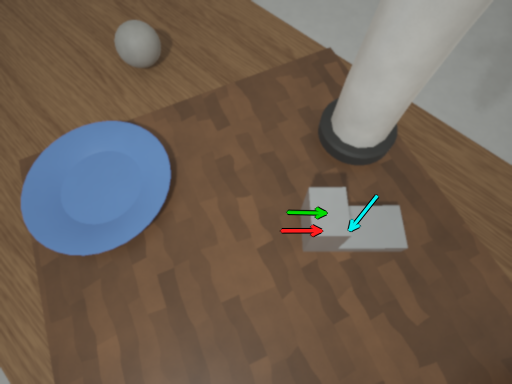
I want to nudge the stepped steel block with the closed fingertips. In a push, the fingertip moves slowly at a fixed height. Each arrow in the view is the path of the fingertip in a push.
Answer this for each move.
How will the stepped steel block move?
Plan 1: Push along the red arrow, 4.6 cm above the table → It slides, and turns counterclockwise by about 15° (seen from above).
